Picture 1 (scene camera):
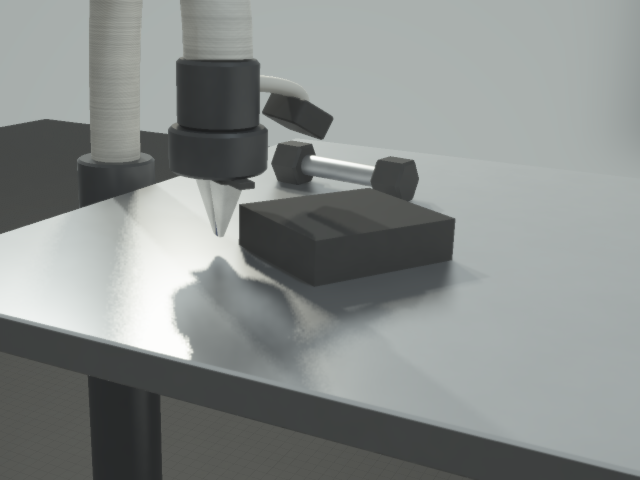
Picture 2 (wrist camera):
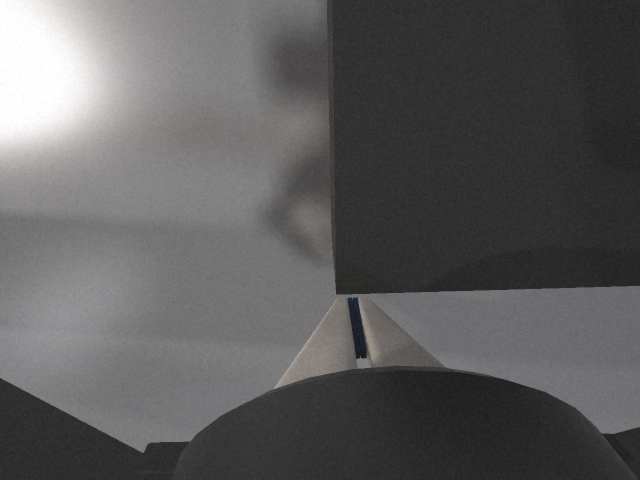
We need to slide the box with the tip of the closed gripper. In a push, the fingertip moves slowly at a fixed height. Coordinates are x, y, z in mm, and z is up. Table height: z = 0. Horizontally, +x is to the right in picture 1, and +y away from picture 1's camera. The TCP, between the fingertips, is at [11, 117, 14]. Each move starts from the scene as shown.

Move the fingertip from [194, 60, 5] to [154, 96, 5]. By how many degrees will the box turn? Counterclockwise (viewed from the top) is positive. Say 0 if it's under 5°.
0

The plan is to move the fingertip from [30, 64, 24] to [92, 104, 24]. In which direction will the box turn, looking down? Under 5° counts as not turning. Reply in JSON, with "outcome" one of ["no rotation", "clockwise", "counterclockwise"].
{"outcome": "no rotation"}

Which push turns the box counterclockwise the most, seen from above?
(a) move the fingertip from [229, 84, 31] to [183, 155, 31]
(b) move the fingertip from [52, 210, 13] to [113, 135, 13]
(a)

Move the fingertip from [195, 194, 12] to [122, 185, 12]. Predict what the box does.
It slides, and turns counterclockwise by about 20° (seen from above).

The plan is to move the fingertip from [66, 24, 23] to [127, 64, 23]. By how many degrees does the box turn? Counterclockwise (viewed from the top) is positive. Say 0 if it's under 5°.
16

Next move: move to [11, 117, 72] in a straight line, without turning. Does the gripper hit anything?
No.
